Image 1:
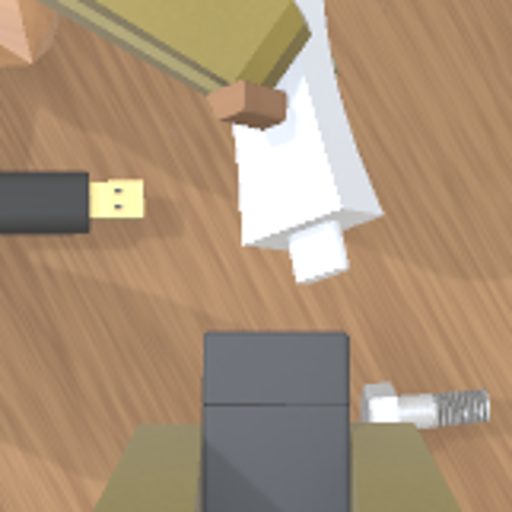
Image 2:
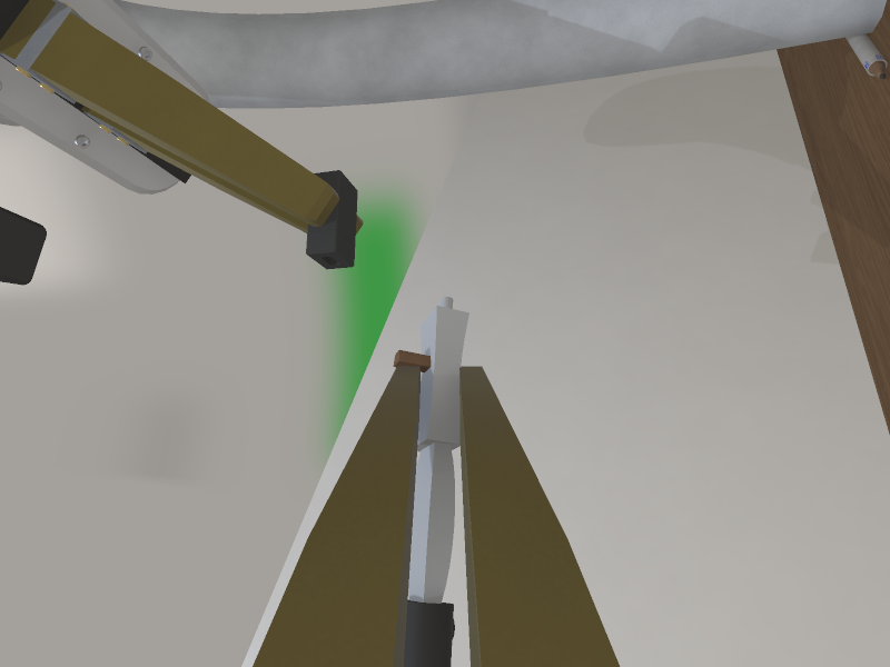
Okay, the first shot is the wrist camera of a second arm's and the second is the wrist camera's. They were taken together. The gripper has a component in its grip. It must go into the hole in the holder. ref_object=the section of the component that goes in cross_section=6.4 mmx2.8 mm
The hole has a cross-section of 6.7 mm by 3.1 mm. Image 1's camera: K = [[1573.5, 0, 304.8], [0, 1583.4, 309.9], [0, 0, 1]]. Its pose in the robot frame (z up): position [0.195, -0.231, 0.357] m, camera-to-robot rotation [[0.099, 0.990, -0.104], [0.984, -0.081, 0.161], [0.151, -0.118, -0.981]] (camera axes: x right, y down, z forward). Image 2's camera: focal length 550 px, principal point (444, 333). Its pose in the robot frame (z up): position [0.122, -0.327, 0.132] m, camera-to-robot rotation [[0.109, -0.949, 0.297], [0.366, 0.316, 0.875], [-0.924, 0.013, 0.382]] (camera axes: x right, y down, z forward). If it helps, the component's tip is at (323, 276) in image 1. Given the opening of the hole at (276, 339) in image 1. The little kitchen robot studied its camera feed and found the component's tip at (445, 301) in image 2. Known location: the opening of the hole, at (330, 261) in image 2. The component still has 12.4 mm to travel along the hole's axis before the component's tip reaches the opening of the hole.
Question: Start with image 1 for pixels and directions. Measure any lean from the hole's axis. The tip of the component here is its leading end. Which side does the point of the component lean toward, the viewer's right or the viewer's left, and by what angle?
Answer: The viewer's right, 12°
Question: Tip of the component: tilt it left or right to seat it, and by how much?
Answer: Left by 12°
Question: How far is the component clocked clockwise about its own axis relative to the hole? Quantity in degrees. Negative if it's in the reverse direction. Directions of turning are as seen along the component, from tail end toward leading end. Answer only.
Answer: 35
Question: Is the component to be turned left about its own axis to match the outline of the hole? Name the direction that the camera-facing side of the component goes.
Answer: No
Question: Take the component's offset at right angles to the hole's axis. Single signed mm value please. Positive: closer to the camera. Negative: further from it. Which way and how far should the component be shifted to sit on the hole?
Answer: 31.6
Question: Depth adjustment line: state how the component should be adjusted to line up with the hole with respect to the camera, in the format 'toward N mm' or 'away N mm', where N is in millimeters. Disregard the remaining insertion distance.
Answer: toward 31.6 mm
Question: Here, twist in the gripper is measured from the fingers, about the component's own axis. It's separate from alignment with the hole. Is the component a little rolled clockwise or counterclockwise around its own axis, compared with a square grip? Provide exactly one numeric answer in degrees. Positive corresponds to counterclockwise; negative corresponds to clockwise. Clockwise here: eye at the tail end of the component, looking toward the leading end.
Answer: -20
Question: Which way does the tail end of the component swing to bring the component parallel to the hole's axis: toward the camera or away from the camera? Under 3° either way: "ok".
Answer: ok
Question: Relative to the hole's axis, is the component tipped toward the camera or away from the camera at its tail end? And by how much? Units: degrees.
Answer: 0°
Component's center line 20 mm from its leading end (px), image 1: (285, 104)
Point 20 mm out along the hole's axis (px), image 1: (275, 121)
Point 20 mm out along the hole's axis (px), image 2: (326, 331)
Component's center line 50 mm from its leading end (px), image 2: (432, 494)
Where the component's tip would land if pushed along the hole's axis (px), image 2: (445, 258)
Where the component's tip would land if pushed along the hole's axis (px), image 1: (324, 388)
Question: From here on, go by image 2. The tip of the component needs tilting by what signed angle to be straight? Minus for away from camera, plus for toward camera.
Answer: +11°
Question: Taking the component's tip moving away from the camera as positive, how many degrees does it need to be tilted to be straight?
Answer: -11°
